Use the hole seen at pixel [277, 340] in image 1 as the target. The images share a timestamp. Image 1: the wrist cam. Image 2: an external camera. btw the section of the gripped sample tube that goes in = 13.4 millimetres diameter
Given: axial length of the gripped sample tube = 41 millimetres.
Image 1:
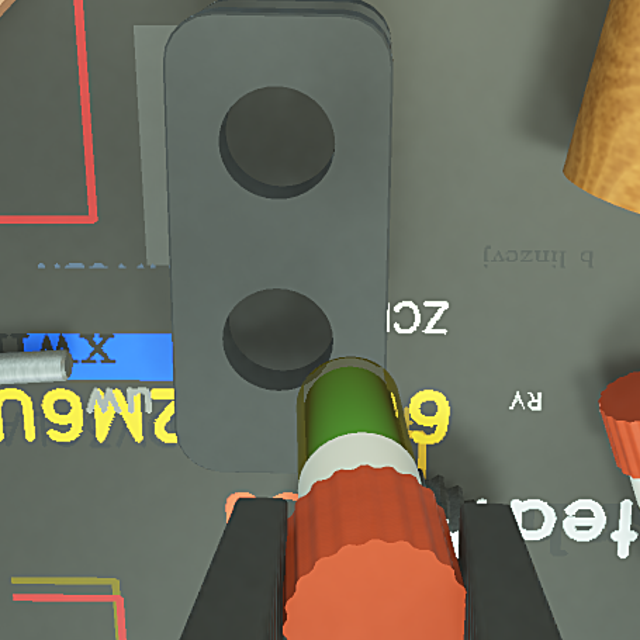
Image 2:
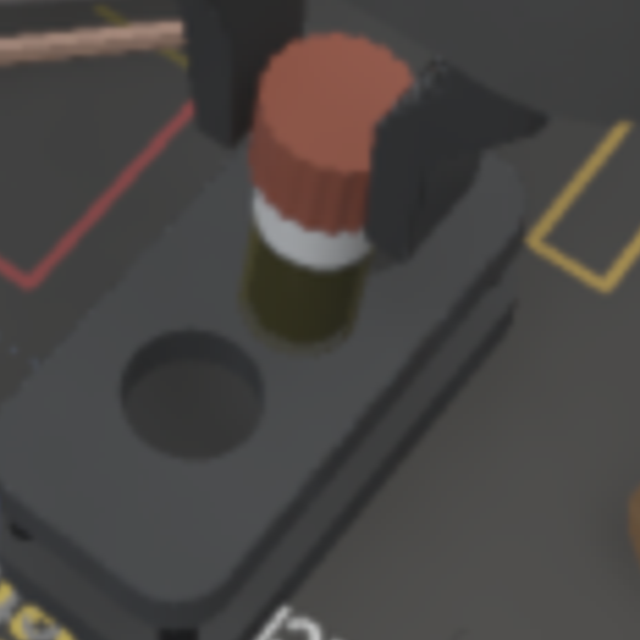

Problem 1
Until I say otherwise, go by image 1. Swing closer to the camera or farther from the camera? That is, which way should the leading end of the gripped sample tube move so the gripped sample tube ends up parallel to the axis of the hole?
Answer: closer
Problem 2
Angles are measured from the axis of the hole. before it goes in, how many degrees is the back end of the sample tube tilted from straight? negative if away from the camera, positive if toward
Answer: +2°
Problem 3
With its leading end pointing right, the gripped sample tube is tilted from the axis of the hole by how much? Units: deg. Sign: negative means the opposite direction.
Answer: -5
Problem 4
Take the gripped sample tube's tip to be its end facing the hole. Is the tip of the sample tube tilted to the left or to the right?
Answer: The tip is tilted to the left.
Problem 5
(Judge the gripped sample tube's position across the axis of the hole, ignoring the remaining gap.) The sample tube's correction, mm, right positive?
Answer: -11 mm
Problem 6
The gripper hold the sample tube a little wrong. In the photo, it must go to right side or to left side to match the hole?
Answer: Left side
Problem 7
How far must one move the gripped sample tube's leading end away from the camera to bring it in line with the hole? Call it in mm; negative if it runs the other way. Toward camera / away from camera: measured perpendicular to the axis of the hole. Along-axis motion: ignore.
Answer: +6
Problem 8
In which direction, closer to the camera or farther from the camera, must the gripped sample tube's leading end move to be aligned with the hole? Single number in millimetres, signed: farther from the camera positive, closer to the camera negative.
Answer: +6
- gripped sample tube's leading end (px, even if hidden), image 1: [347, 401]
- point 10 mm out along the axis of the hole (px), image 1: [271, 370]
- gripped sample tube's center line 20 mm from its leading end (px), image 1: [359, 488]
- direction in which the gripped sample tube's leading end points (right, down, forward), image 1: [-0.09, -0.21, 0.97]
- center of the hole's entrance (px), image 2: [192, 393]
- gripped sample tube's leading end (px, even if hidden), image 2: [297, 306]
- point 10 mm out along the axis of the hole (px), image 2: [192, 348]
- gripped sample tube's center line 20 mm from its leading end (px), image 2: [317, 211]
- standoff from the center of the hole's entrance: 26 mm
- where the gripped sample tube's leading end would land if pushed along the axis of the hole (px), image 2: [292, 426]
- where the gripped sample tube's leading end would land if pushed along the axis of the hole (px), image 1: [353, 318]
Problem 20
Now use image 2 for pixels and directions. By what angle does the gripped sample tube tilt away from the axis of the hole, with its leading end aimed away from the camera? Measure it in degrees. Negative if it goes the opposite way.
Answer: +2
